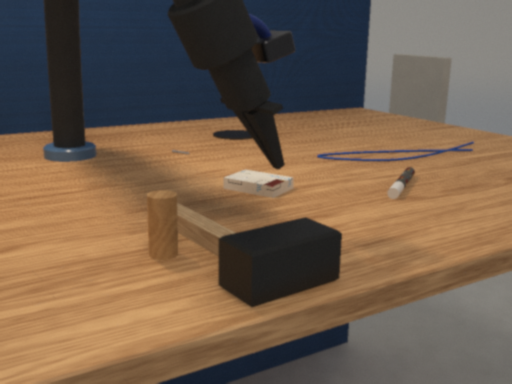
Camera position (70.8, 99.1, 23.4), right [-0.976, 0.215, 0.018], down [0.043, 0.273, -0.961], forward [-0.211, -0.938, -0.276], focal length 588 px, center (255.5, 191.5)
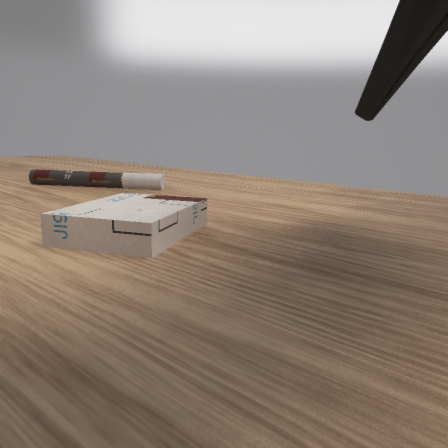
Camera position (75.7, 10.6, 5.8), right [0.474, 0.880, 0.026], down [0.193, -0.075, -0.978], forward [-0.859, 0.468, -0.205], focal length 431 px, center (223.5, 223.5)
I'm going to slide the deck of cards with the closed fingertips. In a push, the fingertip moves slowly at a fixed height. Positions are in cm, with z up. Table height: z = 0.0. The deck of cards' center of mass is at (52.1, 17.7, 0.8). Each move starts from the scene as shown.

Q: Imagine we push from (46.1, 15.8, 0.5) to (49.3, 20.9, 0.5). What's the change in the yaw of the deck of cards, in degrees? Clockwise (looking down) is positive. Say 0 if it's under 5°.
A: 45

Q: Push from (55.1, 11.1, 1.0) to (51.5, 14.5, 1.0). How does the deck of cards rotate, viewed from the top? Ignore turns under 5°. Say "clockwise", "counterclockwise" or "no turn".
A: clockwise

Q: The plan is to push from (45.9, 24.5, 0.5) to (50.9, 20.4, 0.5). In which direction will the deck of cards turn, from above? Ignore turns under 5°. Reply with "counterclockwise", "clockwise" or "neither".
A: clockwise

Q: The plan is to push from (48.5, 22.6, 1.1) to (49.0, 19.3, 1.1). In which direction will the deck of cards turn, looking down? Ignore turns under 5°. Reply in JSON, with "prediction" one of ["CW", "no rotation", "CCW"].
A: {"prediction": "CCW"}

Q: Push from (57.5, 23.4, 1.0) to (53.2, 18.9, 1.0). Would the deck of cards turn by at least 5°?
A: No.

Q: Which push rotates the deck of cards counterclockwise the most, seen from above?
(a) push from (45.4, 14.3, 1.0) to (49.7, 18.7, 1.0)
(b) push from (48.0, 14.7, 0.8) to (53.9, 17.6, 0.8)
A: (b)

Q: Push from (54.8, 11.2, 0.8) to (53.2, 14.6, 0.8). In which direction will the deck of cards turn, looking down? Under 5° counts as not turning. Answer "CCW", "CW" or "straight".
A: straight

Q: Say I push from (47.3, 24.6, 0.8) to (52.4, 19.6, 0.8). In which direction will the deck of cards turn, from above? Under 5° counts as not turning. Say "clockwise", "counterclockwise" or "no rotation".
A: clockwise
